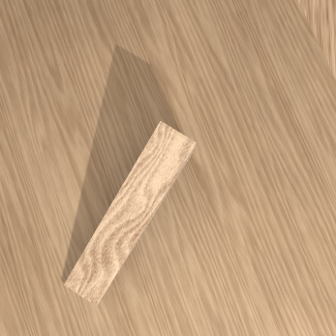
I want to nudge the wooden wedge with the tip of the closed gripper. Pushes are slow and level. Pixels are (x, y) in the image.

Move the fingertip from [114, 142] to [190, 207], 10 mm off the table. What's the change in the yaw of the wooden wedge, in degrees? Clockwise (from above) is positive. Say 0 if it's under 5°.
44
